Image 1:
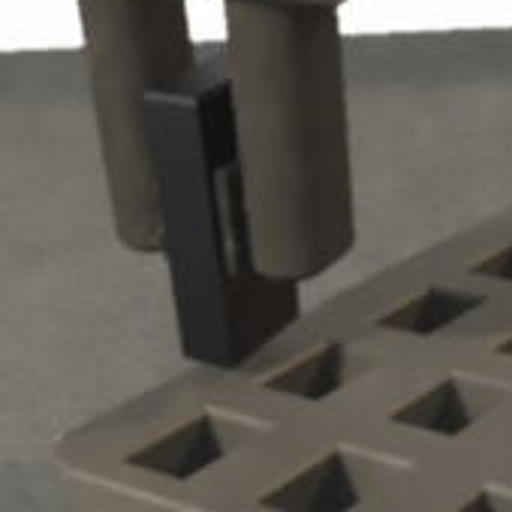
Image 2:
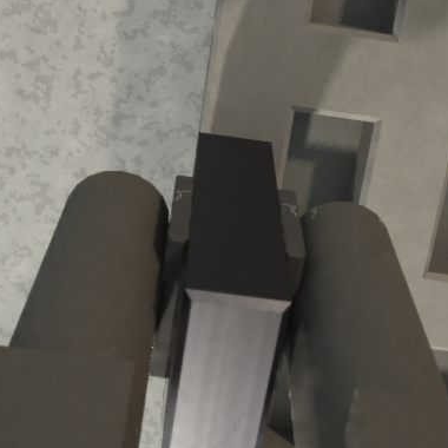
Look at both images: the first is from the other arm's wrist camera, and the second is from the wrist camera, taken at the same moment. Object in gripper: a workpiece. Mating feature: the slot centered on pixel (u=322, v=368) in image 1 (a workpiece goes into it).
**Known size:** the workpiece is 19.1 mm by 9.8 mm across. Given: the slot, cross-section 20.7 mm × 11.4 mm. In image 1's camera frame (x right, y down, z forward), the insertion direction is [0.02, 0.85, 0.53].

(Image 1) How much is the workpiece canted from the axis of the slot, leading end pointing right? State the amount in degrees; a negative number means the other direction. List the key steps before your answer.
Leading end at (242, 339)
30 mm back along its center line: (219, 158)
If it were straight, that would be at (238, 149)
The difference has a component of 18.1 px left
At about 6.69 px/mm, that's 18.1 / 6.69 = 2.7 mm
Its tail end leans asin(2.7 / 30) = 5° that way, so its leading end points right
Final answer: 5
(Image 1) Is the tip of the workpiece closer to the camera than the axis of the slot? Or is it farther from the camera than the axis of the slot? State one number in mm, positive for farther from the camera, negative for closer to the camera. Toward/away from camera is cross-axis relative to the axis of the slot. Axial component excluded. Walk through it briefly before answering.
Image 1: leading end at (242, 339), slot at (322, 368)
Image 2: leading end at (224, 199), slot at (322, 189)
Let g be the gap along the axis, d the offset away from image 1's camera, and s the offset to the right in image 1
s ≈ -12.6 mm
In image 1 it looks 4.6 mm out along the axis: 0.93 g + 0.37 d + 0.01 s = 4.6
In image 2 it looks -4.7 mm out along the axis: 0.29 g - 0.96 d = -4.7
Solving: g = 2.8 mm, d = 5.7 mm
Final answer: 5.7
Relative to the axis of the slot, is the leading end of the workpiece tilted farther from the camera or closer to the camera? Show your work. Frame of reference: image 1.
If it were straight, the workpiece would be seen about 69° from end-on
It's seen about 62° from end-on
Its tail end leans 69 - 62 = 7° closer to the camera, so its leading end points farther from the camera
Final answer: farther
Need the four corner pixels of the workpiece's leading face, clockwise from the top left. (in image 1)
(190, 359), (253, 311), (294, 320), (231, 370)
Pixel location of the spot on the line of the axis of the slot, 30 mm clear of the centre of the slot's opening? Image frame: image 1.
(323, 177)
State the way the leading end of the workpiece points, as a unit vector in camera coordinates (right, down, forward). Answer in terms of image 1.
[0.12, 0.77, 0.63]
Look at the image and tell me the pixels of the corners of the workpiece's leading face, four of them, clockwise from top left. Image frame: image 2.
(203, 136), (264, 144), (244, 259), (187, 251)
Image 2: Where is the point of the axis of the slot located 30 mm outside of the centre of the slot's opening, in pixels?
(357, 260)
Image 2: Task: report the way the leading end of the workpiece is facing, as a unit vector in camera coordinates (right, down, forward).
[0.00, -0.44, 0.90]
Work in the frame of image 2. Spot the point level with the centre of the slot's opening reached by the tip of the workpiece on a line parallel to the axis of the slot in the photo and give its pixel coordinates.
(224, 194)
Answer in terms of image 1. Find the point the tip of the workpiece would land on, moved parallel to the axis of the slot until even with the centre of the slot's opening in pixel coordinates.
(243, 356)
